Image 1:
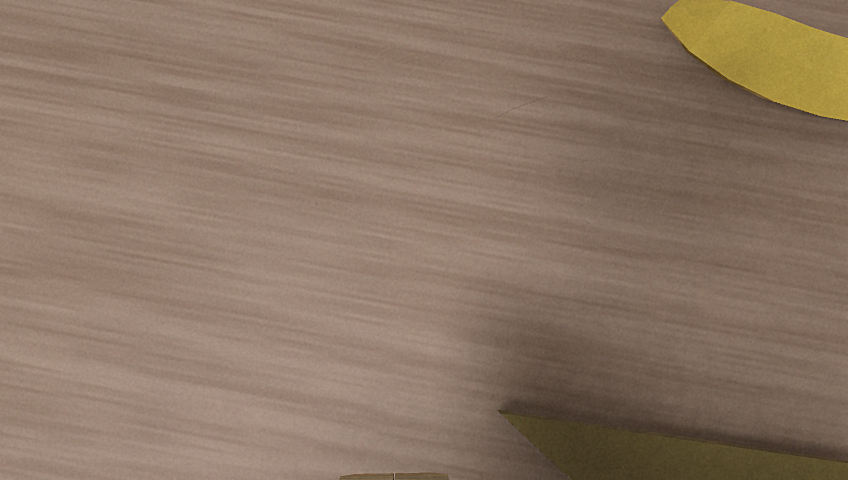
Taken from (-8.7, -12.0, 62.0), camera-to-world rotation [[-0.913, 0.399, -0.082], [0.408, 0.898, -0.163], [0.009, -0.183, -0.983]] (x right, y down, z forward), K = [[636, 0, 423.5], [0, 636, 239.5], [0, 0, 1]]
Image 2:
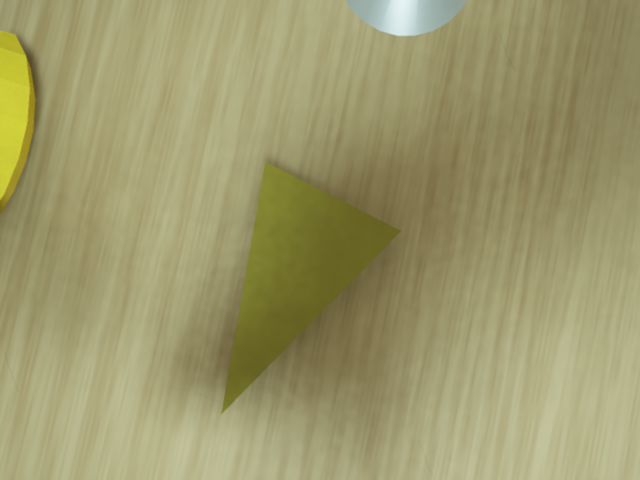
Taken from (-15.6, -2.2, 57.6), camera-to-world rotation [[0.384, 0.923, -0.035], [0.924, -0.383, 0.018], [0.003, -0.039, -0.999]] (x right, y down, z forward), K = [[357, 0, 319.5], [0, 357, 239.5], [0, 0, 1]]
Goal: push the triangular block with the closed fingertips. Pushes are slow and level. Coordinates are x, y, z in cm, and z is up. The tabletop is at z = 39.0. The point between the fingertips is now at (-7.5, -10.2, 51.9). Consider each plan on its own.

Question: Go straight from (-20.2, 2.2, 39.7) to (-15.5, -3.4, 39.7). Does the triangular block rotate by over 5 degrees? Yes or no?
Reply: No

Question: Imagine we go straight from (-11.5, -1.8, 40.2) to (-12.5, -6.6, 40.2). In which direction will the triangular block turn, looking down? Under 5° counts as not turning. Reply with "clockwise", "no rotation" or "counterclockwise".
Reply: clockwise

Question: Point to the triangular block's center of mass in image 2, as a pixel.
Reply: (297, 267)
